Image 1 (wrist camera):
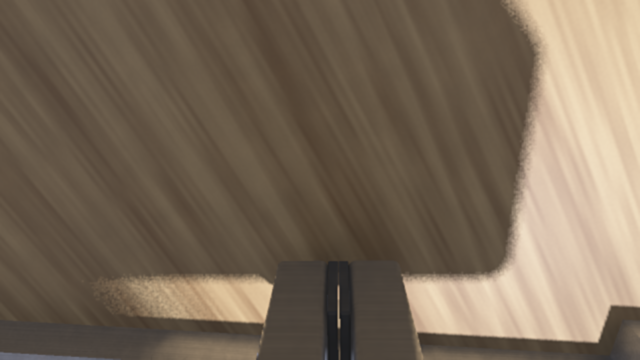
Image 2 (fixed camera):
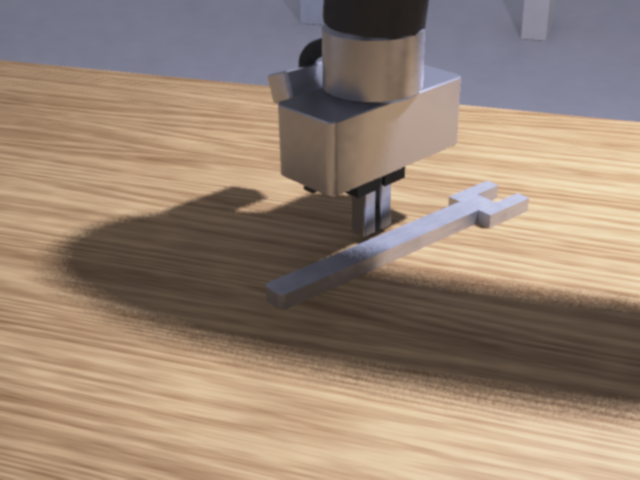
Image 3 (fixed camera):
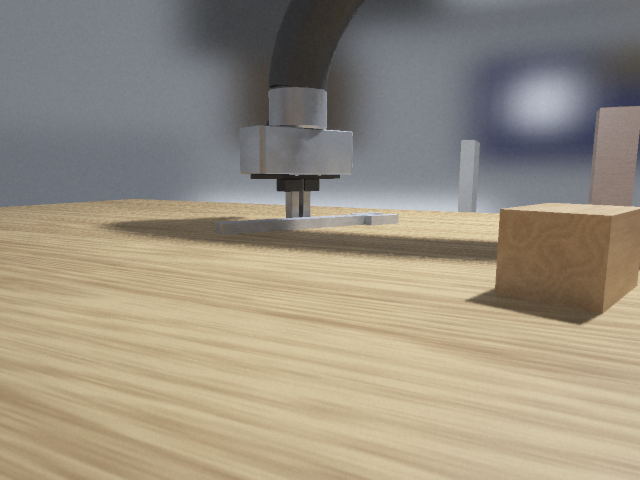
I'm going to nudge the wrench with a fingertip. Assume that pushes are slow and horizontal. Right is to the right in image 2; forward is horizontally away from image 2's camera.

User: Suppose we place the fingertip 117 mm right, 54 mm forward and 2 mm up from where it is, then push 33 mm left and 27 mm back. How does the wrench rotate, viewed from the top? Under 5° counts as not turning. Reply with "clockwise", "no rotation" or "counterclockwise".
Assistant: no rotation
